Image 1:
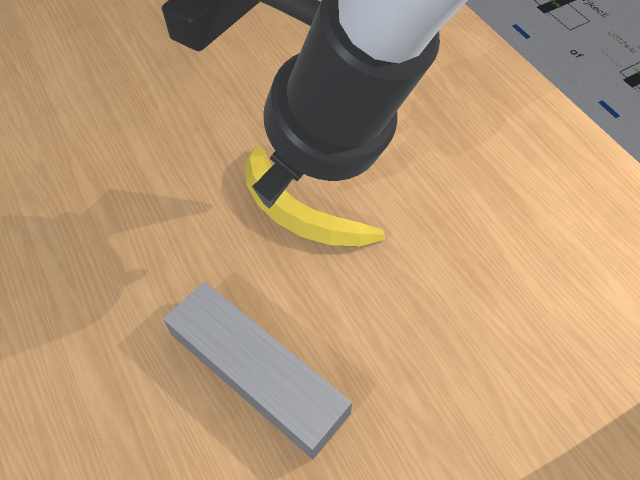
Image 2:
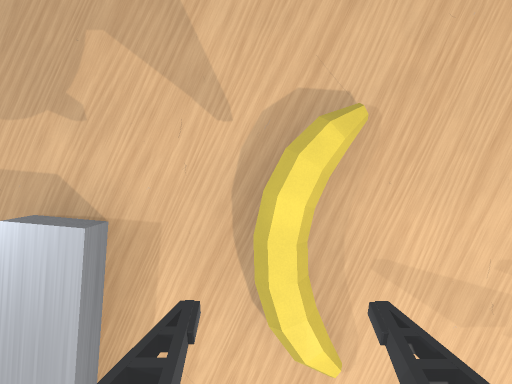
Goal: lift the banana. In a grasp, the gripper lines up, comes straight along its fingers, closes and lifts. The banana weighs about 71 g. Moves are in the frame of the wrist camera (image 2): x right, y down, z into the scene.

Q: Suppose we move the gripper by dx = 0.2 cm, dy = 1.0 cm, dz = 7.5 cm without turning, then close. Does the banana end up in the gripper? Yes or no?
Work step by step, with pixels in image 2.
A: Open fingertips: (224, 281) and (330, 282)
Their height above the table: 0.5 cm
Way in: clear.
The fingers overlap it by 2.2 cm from their tips.
Width at the pads: 3.0 cm
Once gripped, the pads press on it about 15° from head-on.
Weight: about 71 g
Center of mass: (297, 240)
The pads can hold that.
Answer: Yes
